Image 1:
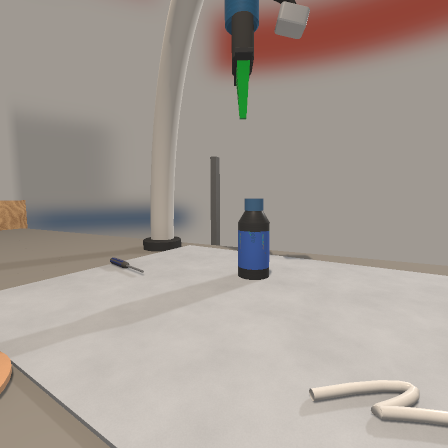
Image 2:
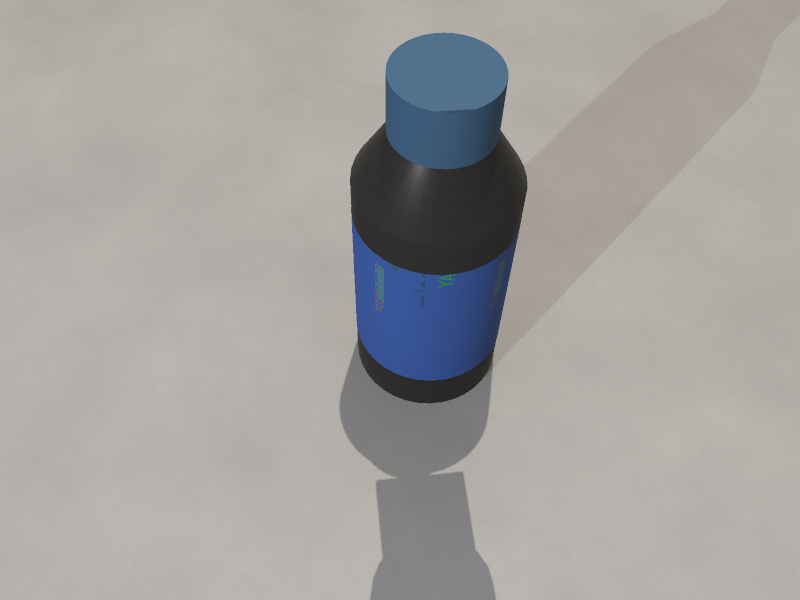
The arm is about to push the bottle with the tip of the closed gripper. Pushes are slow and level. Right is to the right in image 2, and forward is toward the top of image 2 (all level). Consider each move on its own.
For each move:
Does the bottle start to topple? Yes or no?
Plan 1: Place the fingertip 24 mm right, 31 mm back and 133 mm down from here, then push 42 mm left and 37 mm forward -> Yes
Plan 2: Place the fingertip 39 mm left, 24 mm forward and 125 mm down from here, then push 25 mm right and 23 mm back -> Yes
